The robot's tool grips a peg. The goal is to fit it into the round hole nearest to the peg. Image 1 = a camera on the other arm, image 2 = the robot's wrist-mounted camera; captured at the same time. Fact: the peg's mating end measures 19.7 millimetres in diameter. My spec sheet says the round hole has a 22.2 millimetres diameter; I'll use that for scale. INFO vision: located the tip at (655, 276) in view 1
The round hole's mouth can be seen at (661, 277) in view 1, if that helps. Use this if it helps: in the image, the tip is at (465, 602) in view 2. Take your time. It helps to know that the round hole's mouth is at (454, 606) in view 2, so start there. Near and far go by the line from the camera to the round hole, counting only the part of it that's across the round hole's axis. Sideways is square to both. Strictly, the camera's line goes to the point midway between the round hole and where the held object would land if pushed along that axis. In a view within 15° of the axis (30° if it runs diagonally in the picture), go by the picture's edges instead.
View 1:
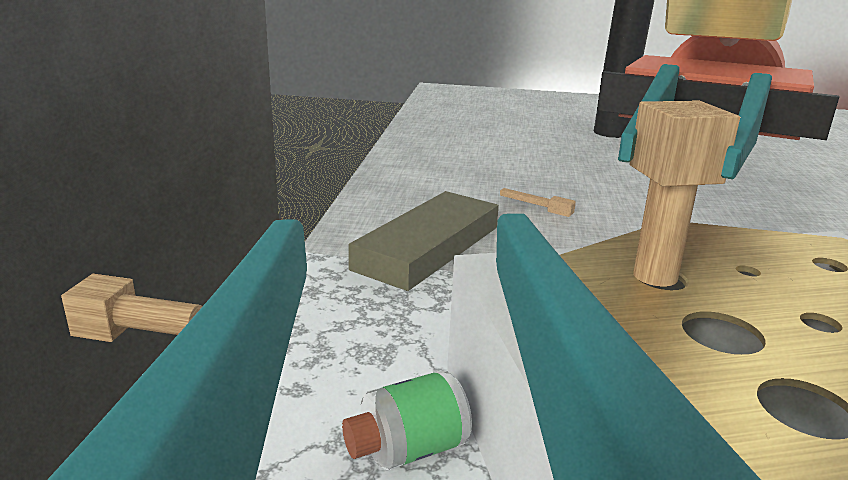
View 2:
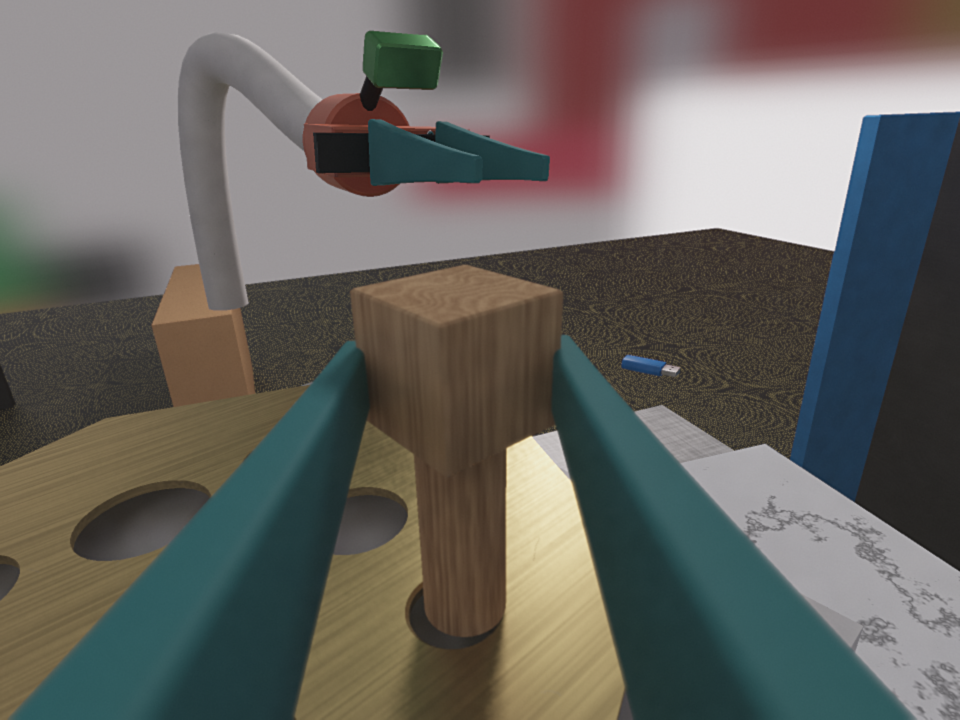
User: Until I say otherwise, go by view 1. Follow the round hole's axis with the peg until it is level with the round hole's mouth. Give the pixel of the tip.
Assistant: (655, 276)

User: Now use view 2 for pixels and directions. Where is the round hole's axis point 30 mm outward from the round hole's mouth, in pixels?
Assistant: (448, 504)

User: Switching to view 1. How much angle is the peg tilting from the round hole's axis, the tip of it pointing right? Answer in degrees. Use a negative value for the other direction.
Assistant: 1

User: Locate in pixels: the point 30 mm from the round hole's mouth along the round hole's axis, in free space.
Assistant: (674, 217)

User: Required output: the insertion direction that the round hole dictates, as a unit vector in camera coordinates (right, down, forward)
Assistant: [-0.04, 0.90, 0.43]

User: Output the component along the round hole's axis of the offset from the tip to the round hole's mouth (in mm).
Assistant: 0 mm

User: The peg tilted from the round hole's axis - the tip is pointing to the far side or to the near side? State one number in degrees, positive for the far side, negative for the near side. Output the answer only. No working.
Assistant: 0

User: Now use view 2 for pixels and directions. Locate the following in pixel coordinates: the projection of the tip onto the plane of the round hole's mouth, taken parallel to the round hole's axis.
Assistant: (465, 603)

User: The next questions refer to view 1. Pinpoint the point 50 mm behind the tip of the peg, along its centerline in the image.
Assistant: (675, 173)

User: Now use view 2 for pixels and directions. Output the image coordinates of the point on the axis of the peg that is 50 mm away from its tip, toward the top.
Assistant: (459, 420)

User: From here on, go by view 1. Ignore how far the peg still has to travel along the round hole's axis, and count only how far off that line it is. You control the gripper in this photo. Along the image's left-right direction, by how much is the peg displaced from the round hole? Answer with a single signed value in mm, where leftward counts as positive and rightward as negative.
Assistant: +3 mm

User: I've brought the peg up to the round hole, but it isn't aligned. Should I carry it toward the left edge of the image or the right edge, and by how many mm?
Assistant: The right edge, 3 mm

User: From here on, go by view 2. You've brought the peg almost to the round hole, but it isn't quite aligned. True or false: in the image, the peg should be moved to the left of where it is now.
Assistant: True

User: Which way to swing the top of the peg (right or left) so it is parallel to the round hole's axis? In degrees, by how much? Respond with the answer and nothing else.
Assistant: Left, 1°

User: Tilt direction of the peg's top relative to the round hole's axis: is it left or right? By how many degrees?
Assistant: Right, 1°
